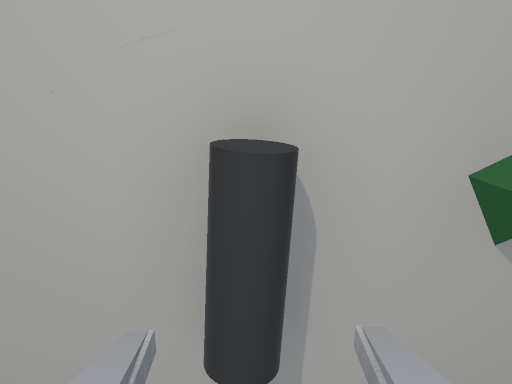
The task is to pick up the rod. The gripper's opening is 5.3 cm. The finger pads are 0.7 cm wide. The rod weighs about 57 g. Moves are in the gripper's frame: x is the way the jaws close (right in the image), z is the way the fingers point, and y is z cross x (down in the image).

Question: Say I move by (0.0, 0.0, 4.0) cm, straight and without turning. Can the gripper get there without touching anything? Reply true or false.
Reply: true
